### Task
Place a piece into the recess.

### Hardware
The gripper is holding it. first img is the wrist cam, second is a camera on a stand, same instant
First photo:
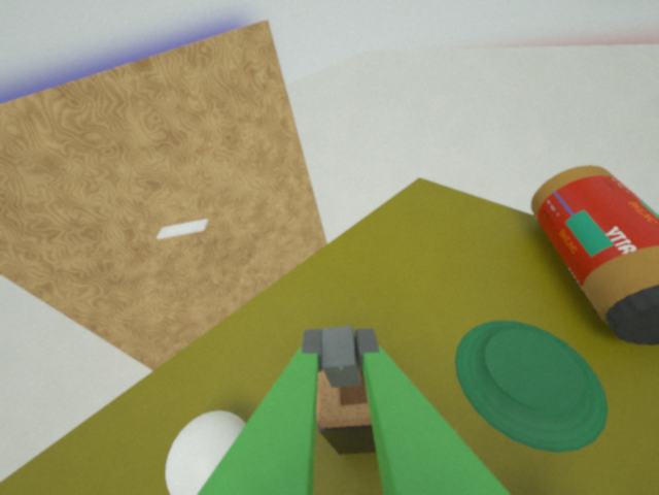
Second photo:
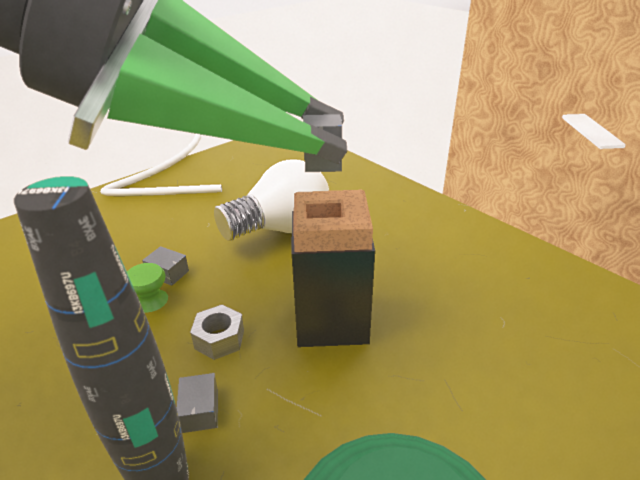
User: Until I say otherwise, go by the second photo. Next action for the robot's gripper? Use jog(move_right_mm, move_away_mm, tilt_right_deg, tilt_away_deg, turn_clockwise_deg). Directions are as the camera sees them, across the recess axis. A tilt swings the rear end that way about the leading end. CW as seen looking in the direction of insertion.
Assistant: jog(0.3, 0.0, 0, 0, 0)
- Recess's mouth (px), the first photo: (352, 385)
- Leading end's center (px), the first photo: (345, 367)
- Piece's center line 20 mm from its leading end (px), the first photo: (338, 348)
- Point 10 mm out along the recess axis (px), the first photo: (349, 378)
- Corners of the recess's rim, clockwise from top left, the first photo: (338, 369), (363, 367), (367, 402), (339, 405)
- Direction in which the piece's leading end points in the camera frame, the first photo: [0.20, 0.69, 0.69]
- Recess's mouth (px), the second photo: (324, 208)
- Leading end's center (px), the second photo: (322, 165)
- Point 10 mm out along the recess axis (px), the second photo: (323, 191)
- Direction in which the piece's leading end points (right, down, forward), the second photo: [0.01, 0.82, 0.58]
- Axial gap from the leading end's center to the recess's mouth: 24.0 mm
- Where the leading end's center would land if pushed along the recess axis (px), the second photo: (323, 208)
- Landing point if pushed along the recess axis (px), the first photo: (352, 386)
